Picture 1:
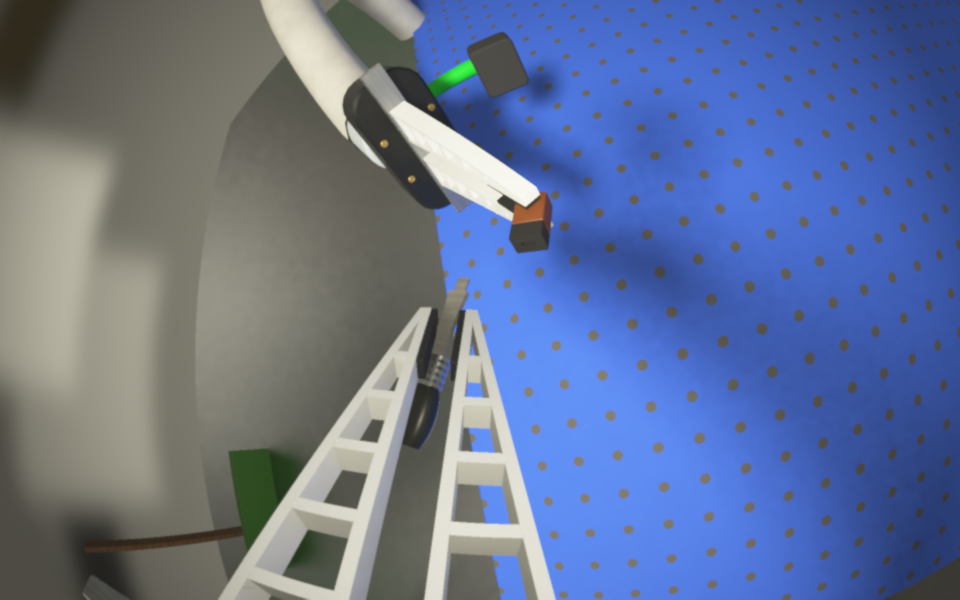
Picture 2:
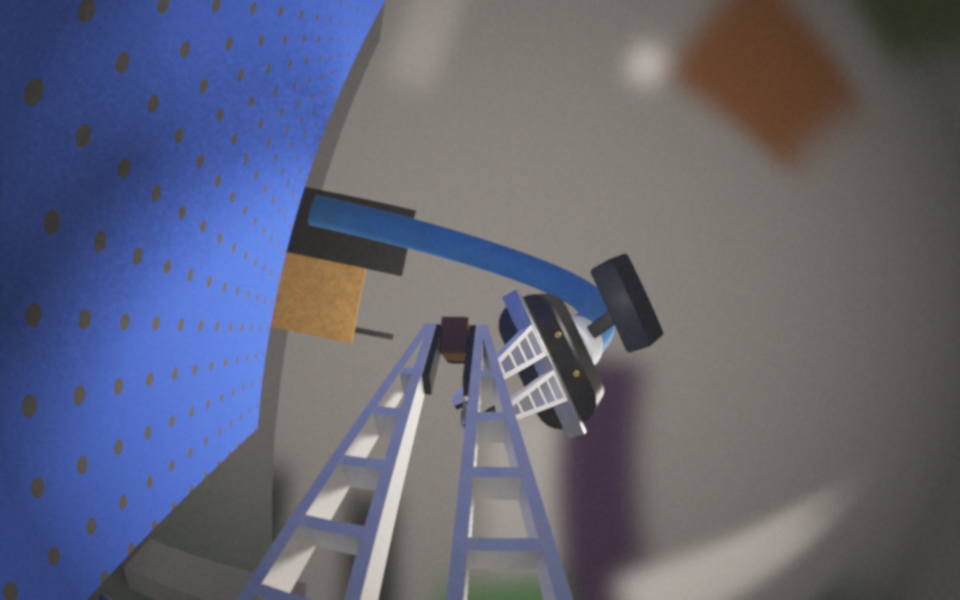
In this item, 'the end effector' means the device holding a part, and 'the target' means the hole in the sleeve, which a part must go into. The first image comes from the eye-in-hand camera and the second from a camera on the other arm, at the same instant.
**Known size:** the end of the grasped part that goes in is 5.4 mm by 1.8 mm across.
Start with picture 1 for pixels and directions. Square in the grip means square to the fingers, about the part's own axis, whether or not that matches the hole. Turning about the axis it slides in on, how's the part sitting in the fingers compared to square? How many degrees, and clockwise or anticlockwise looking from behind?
26 degrees anticlockwise
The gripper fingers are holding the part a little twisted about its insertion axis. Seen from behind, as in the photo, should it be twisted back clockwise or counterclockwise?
Clockwise
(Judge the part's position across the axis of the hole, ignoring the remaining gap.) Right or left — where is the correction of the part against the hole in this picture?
Right
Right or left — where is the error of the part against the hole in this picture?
Left
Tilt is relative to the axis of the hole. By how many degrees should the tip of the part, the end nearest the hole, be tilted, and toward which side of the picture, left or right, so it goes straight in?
6° to the left
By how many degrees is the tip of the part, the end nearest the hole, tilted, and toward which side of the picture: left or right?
6° to the right
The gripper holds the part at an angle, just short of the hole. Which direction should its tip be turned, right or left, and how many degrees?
Left, 6 degrees
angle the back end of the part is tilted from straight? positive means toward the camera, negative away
-4°
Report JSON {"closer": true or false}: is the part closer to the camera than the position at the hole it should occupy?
{"closer": false}
